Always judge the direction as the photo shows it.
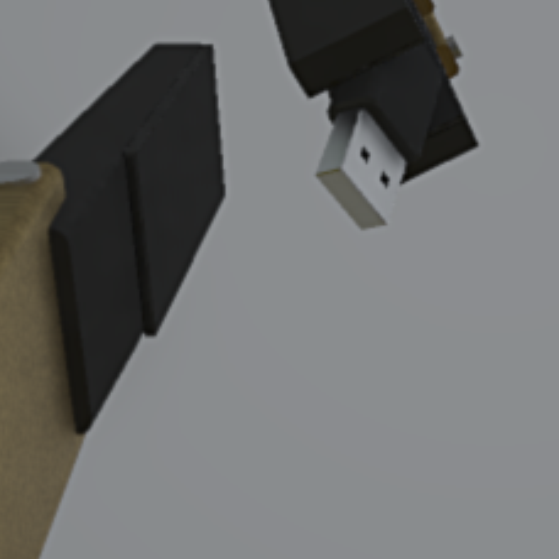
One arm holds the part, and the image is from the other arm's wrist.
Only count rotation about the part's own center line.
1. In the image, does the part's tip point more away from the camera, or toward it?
toward
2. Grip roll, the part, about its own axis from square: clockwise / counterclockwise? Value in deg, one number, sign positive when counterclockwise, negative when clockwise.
8
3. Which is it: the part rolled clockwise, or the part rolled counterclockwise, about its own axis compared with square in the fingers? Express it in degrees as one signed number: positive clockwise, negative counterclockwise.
-8
